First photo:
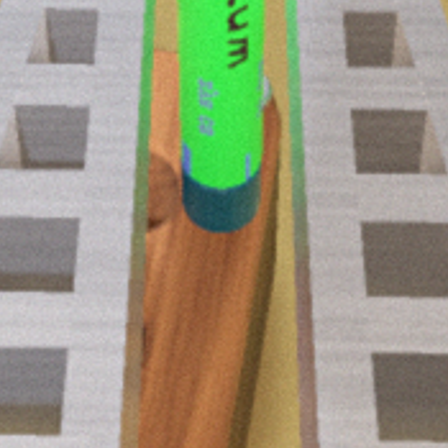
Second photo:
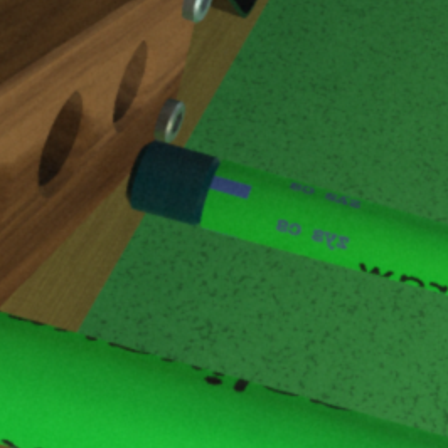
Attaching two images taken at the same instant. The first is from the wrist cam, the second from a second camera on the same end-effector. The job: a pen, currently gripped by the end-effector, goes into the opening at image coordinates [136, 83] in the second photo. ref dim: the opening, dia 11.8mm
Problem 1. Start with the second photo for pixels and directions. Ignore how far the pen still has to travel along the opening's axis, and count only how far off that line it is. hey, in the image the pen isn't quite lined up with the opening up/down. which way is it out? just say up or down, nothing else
down
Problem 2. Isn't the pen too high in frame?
No
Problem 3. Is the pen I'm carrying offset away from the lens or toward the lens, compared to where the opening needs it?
It's offset away from the lens.
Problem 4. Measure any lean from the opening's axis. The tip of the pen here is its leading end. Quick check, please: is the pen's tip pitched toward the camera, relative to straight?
Yes
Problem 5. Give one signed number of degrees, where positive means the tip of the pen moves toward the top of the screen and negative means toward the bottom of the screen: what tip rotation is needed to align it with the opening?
2
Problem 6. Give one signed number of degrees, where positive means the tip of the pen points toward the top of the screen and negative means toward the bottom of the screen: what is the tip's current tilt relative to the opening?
-2
